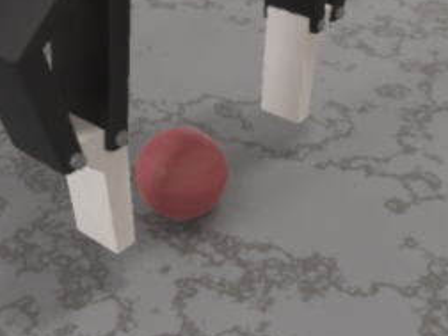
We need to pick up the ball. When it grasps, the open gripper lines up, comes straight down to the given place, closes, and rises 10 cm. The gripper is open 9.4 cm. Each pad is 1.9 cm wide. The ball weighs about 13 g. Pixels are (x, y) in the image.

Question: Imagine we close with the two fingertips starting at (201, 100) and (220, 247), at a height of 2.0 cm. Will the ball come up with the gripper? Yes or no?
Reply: Yes
